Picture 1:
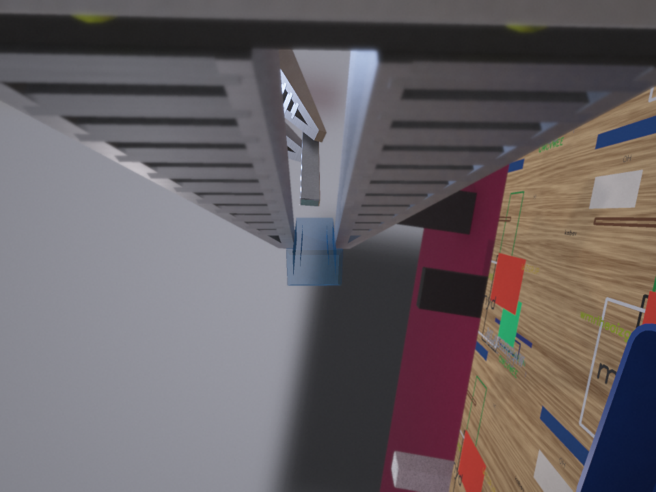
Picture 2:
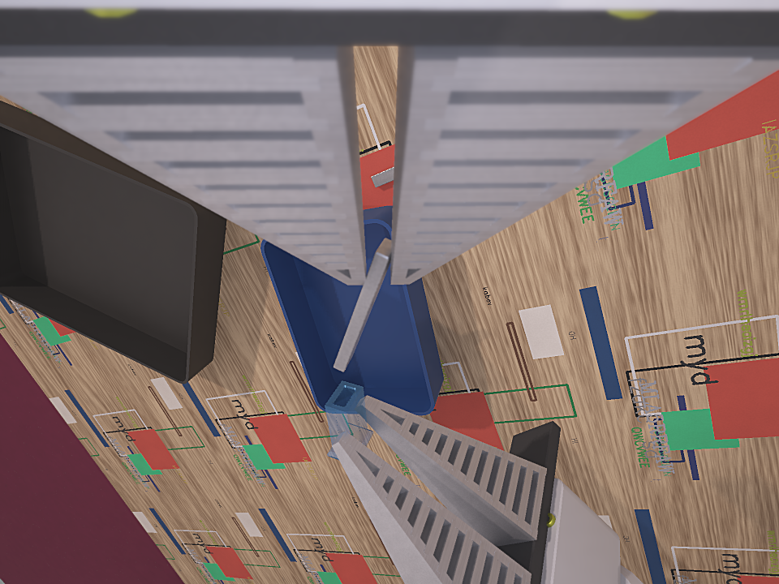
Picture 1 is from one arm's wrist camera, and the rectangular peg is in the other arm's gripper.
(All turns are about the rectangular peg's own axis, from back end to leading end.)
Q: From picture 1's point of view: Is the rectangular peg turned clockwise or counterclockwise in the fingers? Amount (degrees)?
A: counterclockwise, 20°

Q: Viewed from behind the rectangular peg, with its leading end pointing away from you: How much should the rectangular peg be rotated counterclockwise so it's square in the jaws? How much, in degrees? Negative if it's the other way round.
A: 20
